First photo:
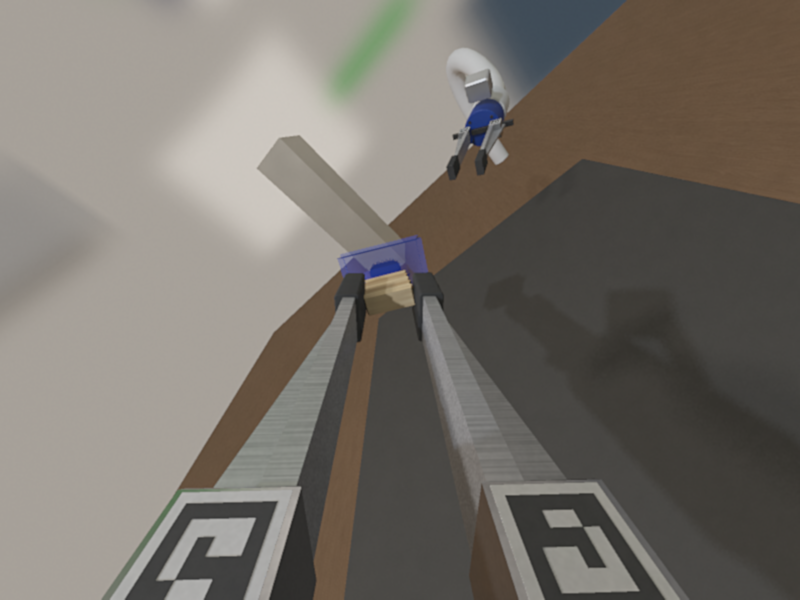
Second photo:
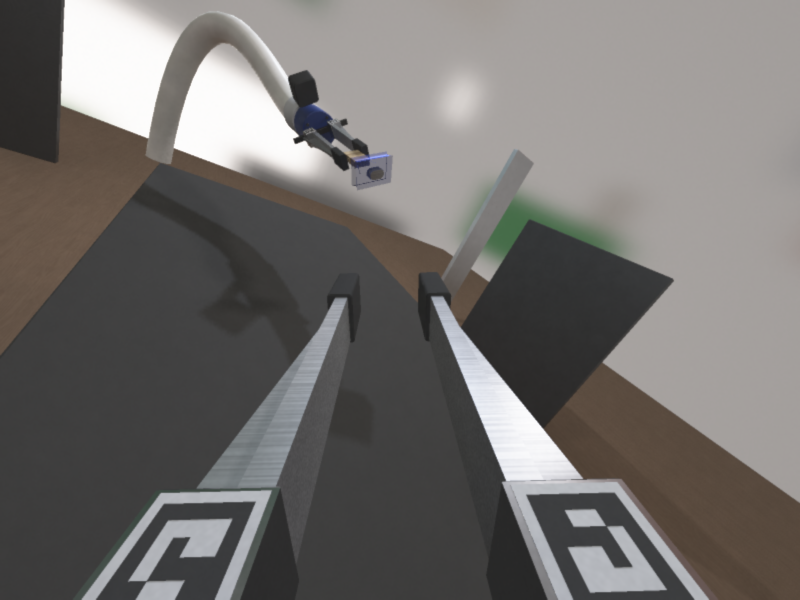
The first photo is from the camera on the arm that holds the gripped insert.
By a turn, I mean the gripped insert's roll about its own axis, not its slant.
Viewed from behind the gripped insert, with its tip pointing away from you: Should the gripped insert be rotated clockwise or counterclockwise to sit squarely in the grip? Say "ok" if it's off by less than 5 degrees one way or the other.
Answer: clockwise
